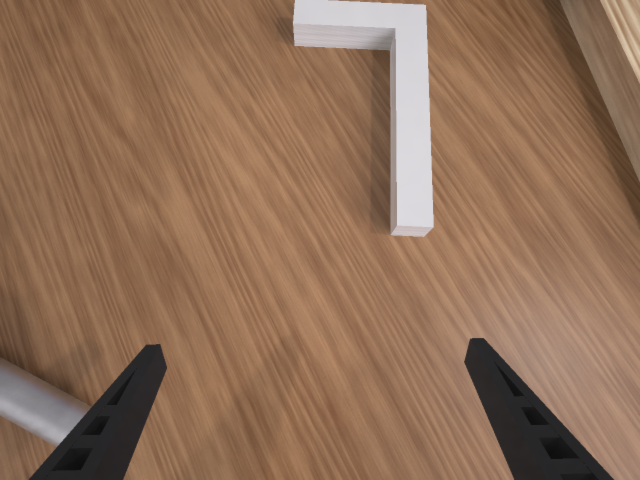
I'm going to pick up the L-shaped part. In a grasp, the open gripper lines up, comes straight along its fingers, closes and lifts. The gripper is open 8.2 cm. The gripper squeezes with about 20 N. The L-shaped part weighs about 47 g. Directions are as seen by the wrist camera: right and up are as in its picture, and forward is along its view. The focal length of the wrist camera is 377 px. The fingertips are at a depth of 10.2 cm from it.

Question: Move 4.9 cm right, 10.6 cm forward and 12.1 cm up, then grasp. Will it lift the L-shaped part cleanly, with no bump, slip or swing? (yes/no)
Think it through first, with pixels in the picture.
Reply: Open fingertips: [332, 77] and [480, 76]
Their height above the table: 0.9 cm
Way in: clear.
The fingers overlap it by 1.5 cm from their tips.
Width at the pads: 1.7 cm
Once gripped, the pads press on it head-on.
Weight: about 47 g
Center of mass: [388, 86]
The pads can hold that.
Answer: yes
